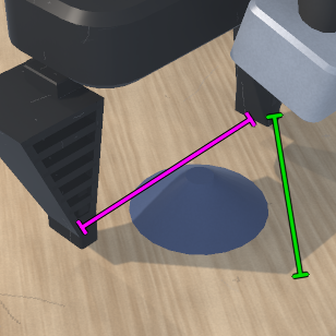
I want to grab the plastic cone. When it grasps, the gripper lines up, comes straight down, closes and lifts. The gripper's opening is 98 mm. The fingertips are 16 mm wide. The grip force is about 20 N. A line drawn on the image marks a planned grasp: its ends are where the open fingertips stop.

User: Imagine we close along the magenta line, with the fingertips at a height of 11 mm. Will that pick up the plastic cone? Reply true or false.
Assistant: false
